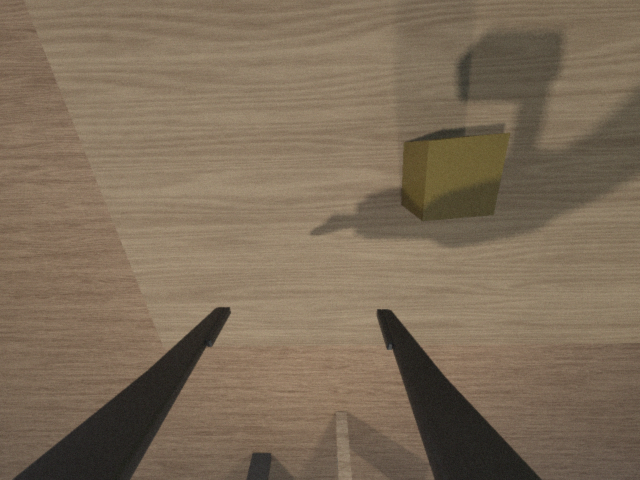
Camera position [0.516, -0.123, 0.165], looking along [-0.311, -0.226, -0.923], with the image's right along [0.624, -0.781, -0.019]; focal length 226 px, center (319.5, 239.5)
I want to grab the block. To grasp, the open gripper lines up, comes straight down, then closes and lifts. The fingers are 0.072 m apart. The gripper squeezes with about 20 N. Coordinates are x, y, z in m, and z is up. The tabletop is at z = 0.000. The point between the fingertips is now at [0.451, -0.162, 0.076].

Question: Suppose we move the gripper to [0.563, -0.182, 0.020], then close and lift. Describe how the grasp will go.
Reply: It's held firmly, and lifts cleanly.
